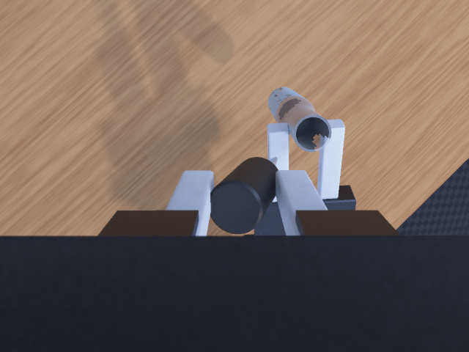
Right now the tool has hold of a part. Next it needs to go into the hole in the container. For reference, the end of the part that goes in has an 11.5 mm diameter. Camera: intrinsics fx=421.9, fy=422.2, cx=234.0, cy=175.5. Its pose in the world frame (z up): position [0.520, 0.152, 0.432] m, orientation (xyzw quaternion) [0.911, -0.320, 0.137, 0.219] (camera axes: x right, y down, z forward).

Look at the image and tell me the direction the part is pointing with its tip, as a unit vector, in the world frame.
[0.48, -0.41, -0.77]
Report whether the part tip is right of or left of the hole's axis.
Left
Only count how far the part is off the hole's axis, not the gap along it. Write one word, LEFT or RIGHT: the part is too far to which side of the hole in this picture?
LEFT
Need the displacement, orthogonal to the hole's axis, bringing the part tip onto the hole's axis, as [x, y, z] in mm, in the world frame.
[22.2, -1.7, 7.5]
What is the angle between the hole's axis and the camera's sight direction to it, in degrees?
14°
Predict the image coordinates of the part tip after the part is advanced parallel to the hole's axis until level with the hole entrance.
x=273, y=153
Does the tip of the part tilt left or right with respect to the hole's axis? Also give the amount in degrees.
Right, 16°
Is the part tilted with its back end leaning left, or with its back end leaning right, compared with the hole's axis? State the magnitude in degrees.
Left, 16°
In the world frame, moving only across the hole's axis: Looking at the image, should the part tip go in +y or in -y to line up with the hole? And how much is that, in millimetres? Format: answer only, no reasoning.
-y, 1.7 mm
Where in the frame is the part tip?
x=275, y=158
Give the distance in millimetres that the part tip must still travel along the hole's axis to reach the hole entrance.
Unclear when looking along the axis: probably 0 to 22 mm. A look from the side would settle it.
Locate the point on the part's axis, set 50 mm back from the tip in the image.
x=252, y=186
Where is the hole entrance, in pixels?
x=312, y=133
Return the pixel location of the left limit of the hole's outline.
x=296, y=133
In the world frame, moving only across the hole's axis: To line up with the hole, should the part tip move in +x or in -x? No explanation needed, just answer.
+x
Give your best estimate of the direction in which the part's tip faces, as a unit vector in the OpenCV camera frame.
[0.28, -0.26, 0.92]
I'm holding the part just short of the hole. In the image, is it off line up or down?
down
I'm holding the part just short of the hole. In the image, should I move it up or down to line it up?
up
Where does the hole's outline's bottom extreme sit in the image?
x=311, y=149
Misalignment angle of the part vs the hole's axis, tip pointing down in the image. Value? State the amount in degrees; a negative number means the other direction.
0
